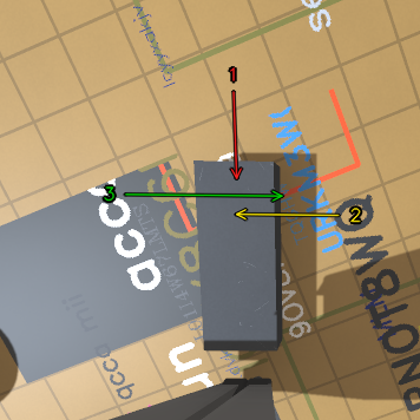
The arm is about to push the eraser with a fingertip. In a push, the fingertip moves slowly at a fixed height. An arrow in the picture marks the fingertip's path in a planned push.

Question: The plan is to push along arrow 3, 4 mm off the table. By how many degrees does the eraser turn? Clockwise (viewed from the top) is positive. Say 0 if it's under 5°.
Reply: 50
